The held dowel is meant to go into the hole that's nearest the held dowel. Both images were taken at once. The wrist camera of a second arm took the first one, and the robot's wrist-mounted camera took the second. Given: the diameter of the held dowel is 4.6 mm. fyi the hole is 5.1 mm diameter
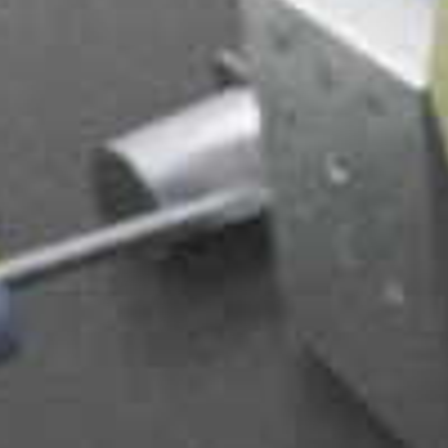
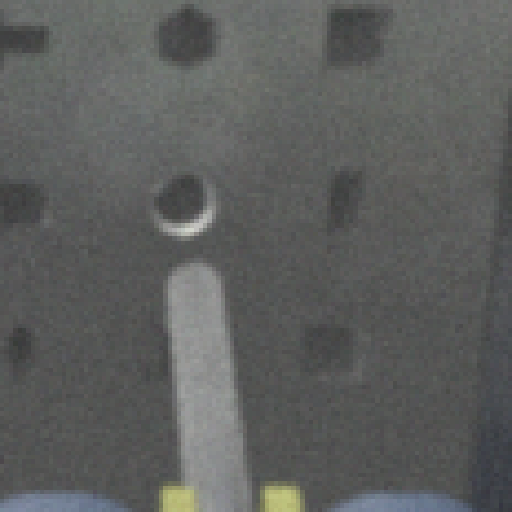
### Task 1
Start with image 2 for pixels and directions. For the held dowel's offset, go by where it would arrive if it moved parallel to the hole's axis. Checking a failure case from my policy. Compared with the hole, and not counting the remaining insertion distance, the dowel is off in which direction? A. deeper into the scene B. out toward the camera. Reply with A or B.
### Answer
A
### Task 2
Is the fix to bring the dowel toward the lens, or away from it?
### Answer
Toward the lens, 1.5 mm.
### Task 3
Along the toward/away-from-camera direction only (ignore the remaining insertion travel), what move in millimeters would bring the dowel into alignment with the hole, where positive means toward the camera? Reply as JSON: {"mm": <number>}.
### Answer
{"mm": 1.5}
